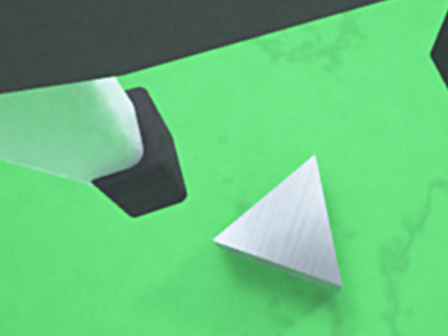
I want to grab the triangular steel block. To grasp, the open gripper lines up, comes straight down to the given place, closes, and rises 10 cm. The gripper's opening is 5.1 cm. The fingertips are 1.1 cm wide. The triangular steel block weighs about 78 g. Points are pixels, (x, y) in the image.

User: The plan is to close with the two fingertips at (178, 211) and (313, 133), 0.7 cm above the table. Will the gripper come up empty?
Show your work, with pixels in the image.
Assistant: Way in: clear.
Between the pads: nothing. They close 0.4 cm to the side of it.
Answer: Yes.
